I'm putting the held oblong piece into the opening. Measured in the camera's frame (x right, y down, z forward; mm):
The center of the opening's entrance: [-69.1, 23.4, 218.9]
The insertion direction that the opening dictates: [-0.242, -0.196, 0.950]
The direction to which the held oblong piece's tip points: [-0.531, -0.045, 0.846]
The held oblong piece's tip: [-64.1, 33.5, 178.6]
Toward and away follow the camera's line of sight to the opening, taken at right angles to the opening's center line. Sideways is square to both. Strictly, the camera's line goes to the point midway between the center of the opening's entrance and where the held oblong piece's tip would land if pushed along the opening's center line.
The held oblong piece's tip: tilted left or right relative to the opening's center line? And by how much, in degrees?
Left, 15°
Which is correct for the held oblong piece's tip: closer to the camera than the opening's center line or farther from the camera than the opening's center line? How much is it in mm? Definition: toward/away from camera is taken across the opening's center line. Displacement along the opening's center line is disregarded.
Farther, 3 mm
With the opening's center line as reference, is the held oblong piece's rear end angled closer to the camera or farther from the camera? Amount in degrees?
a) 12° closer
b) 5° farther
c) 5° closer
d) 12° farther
a
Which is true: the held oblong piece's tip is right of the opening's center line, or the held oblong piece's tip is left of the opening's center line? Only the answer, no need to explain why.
Left
